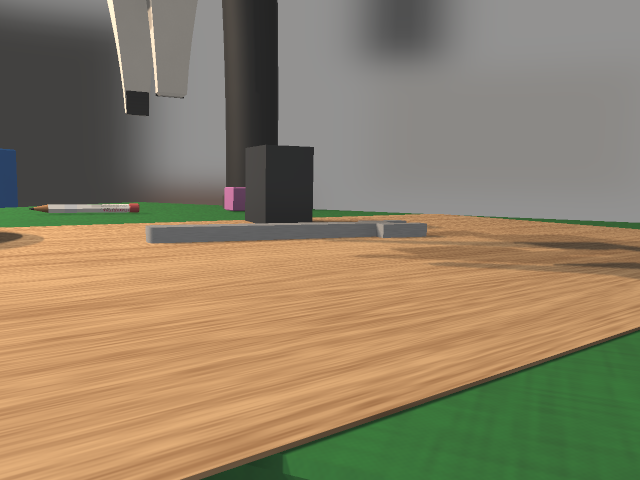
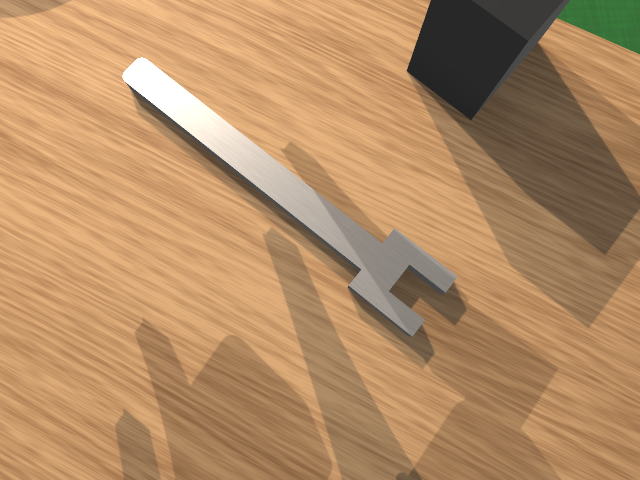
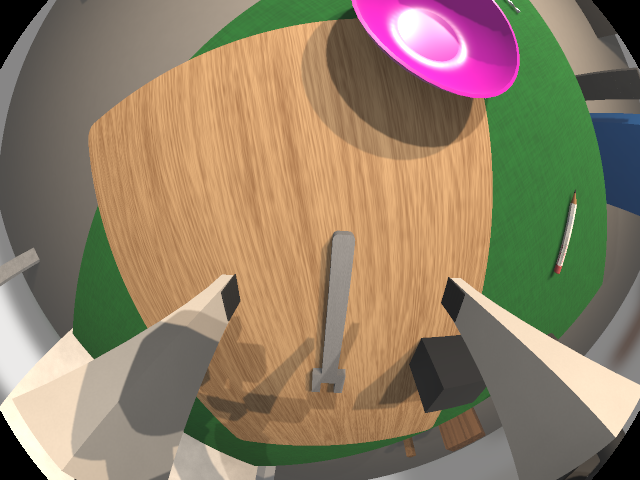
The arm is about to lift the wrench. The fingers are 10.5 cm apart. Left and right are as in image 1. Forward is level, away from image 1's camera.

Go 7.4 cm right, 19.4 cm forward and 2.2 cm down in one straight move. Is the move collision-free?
No
